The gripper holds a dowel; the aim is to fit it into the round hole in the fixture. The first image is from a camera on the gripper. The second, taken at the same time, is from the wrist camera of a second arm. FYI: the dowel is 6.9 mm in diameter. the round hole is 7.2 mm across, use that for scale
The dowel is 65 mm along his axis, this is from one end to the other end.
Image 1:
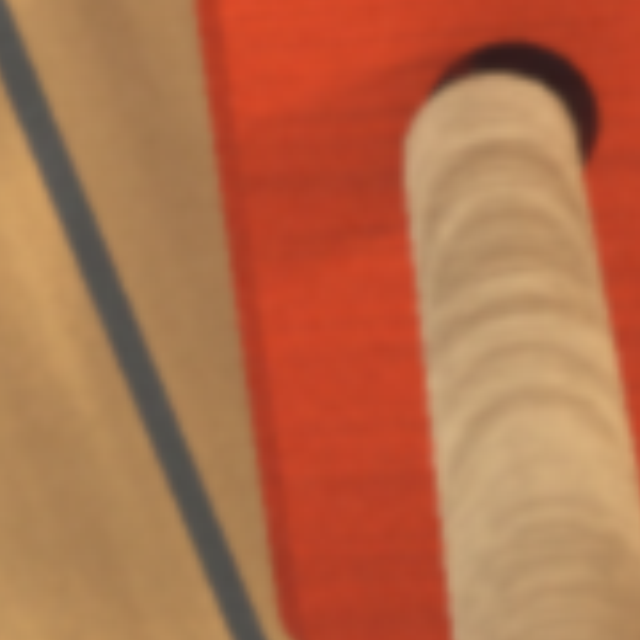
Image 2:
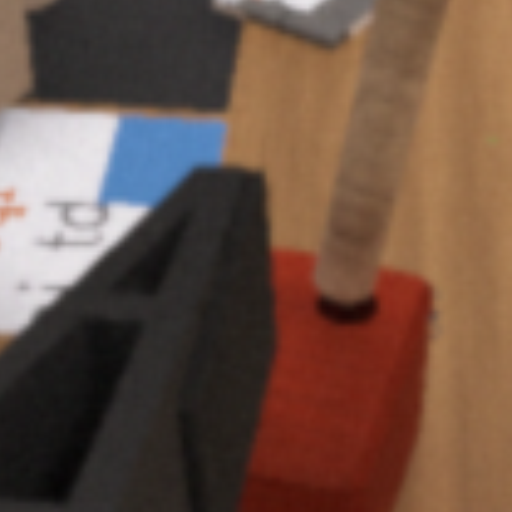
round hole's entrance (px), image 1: [511, 123]
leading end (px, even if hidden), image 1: [488, 147]
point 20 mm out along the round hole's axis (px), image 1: [465, 349]
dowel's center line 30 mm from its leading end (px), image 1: [544, 531]
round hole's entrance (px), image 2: [347, 304]
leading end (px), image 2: [343, 284]
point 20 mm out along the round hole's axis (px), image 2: [355, 160]
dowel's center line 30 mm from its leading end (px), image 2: [395, 70]
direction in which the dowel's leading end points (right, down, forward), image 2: [-0.23, 0.69, 0.69]
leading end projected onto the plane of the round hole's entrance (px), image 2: [342, 302]
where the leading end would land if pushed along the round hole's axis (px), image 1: [494, 119]

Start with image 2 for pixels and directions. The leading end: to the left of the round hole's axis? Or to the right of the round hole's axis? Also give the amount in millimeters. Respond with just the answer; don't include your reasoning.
left, 0.6 mm

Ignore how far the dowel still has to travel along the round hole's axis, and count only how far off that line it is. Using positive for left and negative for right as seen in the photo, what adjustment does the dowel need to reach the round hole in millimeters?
-0.6 mm

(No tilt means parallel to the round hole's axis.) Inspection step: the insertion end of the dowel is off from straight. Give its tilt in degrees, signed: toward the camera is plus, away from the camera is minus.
-4°

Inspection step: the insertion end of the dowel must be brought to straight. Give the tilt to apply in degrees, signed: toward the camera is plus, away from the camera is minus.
4°

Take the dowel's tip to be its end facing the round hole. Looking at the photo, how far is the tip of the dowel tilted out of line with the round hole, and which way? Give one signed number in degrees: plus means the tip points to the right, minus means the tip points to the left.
-8°

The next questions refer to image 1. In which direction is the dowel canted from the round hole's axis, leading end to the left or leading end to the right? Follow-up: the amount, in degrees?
left, 9°

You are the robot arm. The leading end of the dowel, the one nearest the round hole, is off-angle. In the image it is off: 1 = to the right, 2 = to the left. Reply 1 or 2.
2

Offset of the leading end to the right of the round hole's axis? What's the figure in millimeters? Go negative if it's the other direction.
-0.7

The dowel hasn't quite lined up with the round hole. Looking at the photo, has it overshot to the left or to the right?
It has overshot to the left.
